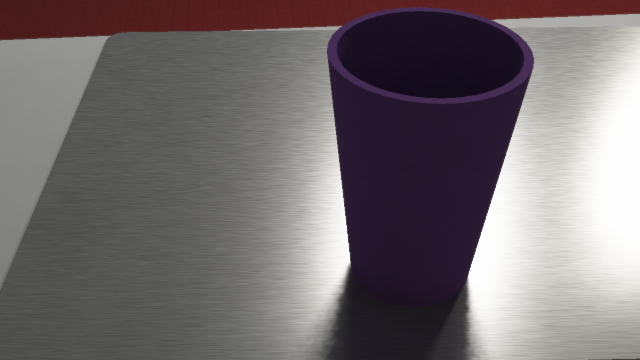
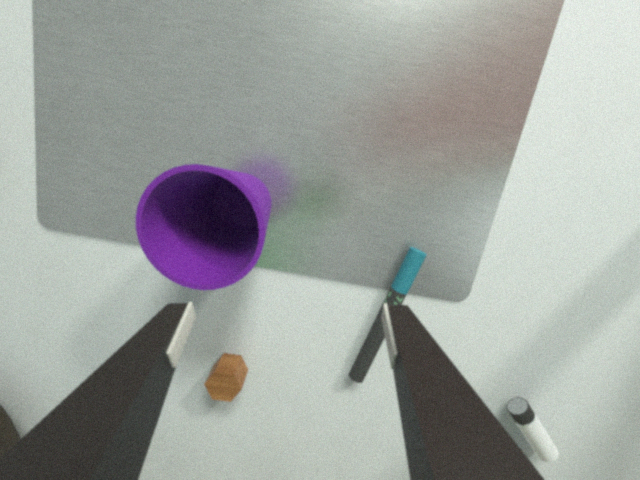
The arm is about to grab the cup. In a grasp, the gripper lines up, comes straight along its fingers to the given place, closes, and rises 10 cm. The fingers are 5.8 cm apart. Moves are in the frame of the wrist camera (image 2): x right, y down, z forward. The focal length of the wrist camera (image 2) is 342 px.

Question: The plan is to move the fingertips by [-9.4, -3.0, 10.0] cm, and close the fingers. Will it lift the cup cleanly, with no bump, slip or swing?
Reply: Yes.

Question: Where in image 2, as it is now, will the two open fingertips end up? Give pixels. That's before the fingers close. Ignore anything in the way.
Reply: [98, 226] and [195, 226]

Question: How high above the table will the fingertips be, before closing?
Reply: 10.0 cm

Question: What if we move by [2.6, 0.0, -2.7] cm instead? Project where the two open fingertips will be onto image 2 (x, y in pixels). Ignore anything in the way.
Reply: [262, 332] and [516, 334]

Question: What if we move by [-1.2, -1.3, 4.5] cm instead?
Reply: [205, 258] and [337, 259]

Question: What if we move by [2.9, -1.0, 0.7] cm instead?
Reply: [289, 275] and [466, 276]

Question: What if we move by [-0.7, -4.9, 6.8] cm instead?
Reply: [229, 186] and [344, 186]

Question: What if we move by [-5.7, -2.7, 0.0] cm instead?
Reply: [8, 220] and [195, 221]

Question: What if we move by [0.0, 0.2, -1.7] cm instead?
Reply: [169, 331] and [394, 333]
